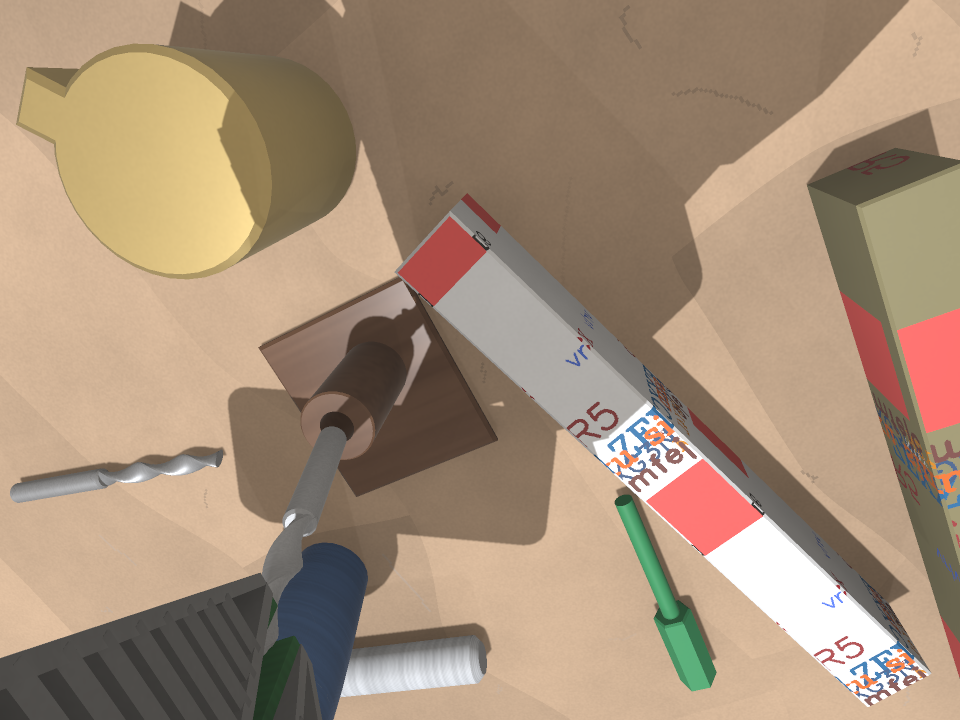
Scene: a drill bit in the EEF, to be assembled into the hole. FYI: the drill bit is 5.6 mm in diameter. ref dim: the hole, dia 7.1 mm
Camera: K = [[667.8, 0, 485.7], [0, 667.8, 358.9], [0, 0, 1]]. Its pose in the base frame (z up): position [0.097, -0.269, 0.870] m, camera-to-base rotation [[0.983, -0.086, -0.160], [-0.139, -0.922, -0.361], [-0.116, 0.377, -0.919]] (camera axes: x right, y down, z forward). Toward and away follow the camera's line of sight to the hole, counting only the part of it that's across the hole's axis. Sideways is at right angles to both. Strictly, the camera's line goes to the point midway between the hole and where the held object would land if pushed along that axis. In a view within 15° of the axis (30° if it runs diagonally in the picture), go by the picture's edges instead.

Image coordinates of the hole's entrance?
(336, 427)
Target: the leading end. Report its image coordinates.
(333, 437)
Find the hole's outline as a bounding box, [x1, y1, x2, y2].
[319, 411, 354, 442]
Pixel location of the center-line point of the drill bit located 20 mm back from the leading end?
(311, 493)
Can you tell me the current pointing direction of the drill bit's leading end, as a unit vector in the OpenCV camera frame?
[-0.02, -0.38, 0.93]
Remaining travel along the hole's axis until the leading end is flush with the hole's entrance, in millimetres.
1.7 mm
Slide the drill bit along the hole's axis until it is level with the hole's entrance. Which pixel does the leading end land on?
(335, 433)
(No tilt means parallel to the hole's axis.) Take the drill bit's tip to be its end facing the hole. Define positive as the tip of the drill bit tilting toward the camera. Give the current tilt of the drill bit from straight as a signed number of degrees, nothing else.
-5
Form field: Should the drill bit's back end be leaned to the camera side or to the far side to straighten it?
The back end should be leaned 5° to the far side.
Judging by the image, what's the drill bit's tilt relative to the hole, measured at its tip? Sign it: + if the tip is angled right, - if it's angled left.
-6°
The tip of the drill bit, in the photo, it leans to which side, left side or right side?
left
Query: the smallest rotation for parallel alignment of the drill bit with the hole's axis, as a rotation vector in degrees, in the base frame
[-1, -8, 0]
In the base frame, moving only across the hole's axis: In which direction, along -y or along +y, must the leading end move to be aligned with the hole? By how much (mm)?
1.4 mm +y
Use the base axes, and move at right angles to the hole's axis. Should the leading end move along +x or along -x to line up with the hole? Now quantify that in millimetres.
0.6 mm +x
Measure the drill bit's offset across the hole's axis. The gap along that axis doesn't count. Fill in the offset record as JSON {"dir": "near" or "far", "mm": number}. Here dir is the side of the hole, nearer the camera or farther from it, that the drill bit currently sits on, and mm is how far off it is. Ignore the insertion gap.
{"dir": "far", "mm": 1.4}
